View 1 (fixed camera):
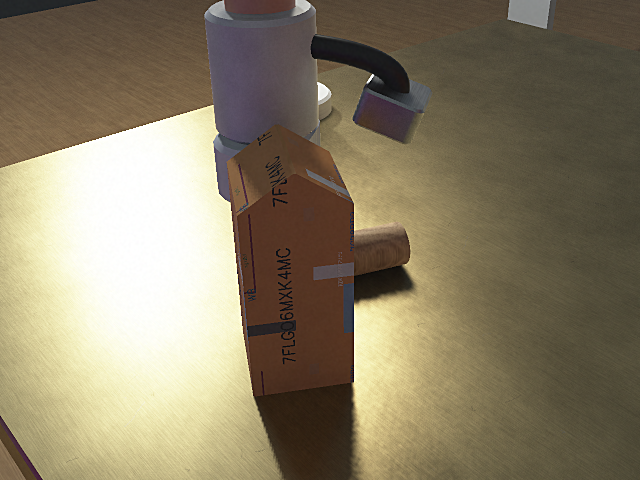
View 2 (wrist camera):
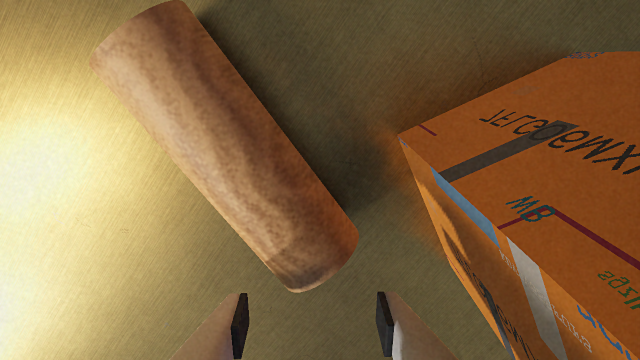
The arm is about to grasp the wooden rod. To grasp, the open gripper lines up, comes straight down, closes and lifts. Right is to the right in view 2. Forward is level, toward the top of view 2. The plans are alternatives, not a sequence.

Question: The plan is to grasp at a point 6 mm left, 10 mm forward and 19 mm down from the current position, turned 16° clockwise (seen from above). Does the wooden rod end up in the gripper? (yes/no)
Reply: no

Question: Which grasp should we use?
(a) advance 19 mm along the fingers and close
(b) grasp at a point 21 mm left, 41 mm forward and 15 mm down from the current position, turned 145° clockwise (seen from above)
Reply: (b)

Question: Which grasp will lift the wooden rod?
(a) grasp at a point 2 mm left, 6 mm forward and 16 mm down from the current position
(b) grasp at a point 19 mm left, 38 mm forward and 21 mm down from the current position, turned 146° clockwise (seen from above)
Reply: (b)

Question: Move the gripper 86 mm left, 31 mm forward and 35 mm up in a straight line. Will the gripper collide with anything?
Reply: No.

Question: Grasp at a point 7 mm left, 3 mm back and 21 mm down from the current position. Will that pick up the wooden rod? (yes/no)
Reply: no

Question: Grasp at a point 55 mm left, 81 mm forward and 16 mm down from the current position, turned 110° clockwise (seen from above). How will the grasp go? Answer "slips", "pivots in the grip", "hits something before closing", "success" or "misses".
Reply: hits something before closing
